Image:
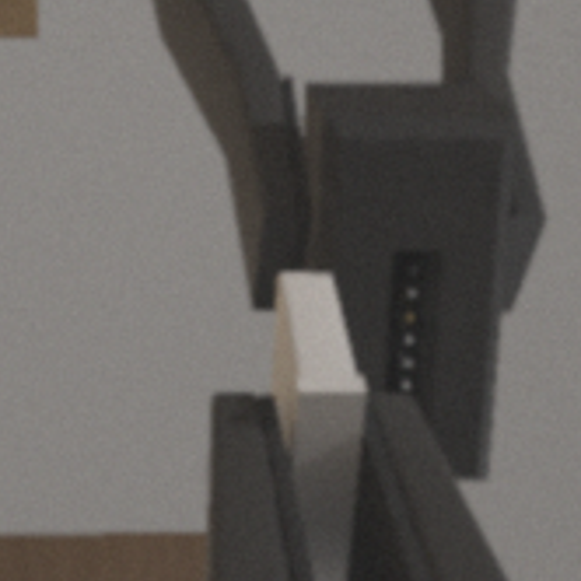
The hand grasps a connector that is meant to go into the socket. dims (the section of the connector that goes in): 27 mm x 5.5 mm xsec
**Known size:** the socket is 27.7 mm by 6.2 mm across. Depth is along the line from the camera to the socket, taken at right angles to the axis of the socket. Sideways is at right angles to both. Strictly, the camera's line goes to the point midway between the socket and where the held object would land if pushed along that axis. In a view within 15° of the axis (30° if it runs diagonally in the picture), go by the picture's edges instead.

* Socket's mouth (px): (411, 357)
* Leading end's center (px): (296, 376)
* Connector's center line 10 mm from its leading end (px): (308, 444)
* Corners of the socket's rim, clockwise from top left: (392, 249), (444, 250), (430, 461), (379, 461)
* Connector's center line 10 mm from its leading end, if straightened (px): (311, 429)
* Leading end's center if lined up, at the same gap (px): (438, 414)
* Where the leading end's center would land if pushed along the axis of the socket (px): (282, 322)
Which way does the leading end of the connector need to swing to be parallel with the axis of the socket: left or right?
Left
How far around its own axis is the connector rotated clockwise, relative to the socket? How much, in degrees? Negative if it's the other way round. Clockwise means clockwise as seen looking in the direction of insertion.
0
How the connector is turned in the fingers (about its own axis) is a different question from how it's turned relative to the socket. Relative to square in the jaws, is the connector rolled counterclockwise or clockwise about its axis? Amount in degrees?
0°
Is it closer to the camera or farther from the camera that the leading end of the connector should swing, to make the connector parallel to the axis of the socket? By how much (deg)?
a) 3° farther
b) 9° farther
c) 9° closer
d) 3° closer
b
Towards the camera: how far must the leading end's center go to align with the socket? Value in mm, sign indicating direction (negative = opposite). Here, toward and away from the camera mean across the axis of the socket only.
-9.9
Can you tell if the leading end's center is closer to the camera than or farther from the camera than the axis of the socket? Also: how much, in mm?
9.9 mm closer
